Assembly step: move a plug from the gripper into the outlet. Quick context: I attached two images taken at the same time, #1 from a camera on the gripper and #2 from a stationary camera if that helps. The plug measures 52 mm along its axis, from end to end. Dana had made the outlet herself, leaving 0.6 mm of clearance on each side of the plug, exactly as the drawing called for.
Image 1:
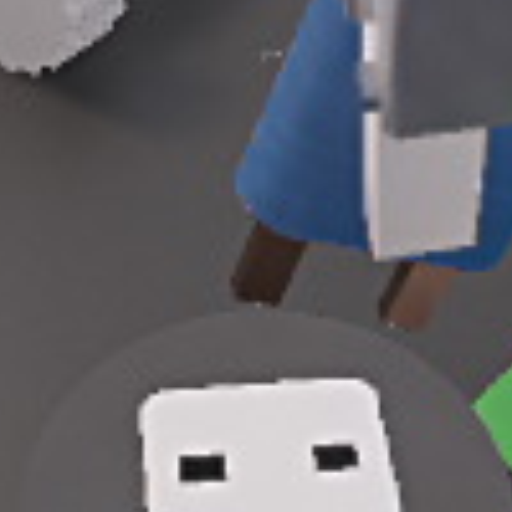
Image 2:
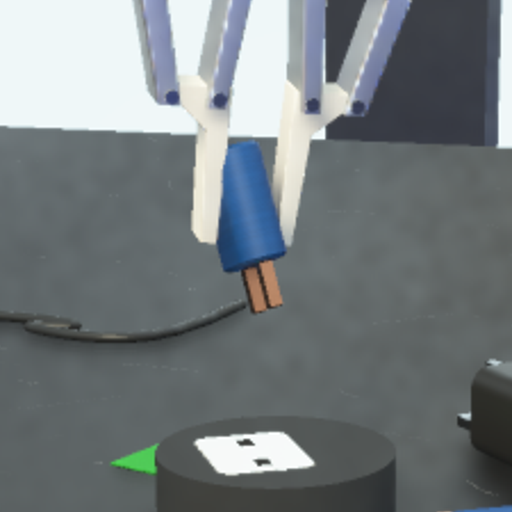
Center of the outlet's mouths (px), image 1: [270, 462]
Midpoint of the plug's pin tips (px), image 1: [327, 308]
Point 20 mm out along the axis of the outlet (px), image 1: [280, 389]
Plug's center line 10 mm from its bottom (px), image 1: [354, 253]
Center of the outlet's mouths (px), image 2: [253, 452]
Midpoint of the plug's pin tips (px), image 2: [267, 310]
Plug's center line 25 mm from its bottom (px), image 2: [247, 234]
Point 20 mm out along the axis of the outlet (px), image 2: [253, 393]
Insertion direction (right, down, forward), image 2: [-0.01, 0.95, 0.31]
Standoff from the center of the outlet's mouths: 46.5 mm
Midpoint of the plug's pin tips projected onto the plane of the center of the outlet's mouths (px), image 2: [268, 447]
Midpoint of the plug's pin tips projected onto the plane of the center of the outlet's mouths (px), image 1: [296, 492]

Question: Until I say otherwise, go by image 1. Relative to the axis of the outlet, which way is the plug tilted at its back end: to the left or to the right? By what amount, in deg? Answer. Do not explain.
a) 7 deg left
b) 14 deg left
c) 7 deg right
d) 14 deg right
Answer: d

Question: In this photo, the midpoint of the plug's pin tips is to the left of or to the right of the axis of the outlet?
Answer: Right

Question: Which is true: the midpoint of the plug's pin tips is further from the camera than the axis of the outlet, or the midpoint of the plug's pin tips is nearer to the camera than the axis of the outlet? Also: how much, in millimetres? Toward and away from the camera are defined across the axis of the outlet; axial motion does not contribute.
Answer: Nearer, 4.9 mm

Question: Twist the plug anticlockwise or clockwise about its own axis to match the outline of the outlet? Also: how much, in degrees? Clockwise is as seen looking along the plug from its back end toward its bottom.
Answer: 0 deg

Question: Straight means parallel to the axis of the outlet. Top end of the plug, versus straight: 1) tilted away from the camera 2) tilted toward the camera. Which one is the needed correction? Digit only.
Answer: 2

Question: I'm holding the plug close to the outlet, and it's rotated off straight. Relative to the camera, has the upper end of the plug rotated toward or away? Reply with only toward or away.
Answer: away

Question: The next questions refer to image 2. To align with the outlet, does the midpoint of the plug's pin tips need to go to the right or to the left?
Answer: Left

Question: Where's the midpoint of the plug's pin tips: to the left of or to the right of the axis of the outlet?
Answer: Right
